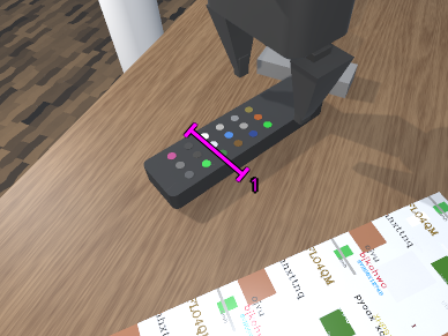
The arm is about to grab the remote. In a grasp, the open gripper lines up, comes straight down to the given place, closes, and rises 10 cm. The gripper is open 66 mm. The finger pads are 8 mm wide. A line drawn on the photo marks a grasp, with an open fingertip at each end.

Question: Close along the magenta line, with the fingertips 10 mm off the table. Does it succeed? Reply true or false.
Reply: true
